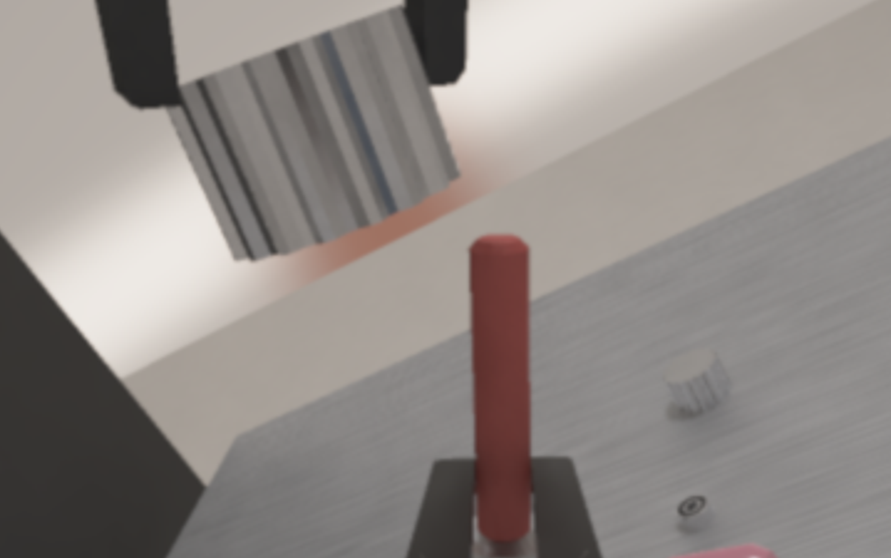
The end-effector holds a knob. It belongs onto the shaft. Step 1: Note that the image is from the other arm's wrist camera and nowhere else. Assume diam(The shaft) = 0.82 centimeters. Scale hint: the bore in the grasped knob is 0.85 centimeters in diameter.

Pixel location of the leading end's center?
(347, 213)
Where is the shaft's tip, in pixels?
(498, 238)
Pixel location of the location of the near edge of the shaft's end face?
(500, 243)
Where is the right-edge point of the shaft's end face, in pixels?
(520, 237)
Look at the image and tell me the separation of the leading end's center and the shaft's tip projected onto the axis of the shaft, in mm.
5.3 mm
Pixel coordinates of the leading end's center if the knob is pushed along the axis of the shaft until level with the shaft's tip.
(350, 255)
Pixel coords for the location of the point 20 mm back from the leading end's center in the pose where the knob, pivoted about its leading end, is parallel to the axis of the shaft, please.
(334, 44)
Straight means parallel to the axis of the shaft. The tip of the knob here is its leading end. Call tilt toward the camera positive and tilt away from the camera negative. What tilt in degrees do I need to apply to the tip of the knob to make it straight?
-2°
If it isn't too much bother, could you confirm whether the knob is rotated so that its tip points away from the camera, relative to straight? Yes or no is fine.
No
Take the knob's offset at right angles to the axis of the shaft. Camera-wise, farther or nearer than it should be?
Nearer
